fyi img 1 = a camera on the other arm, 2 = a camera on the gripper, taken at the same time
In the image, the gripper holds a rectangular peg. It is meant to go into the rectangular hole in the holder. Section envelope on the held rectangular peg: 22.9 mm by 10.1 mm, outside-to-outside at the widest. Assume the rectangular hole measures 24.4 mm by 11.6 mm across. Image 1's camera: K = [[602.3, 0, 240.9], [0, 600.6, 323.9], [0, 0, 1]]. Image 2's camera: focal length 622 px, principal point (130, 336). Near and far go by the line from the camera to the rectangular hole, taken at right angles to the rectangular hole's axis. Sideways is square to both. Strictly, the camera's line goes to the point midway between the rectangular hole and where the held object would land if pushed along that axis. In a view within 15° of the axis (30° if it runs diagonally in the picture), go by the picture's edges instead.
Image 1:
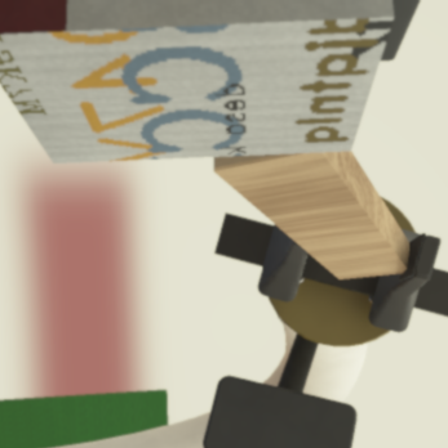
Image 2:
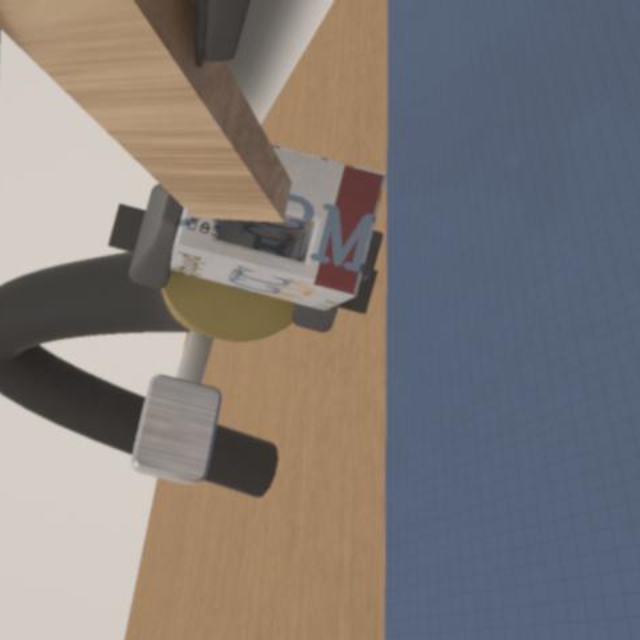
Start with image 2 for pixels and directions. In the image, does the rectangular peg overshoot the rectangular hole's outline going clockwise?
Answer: No.
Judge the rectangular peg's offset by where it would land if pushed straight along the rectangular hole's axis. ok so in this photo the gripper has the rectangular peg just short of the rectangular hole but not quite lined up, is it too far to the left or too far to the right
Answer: too far to the left
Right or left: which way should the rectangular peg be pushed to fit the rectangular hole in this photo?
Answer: It should be pushed to the right.
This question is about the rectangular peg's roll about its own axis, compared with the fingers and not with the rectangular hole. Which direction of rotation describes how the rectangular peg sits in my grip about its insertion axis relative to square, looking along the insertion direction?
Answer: Clockwise
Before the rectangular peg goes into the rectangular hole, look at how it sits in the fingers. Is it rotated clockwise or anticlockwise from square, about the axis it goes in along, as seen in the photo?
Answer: It's rotated clockwise from square.
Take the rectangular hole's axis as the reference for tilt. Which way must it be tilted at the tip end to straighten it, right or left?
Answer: left
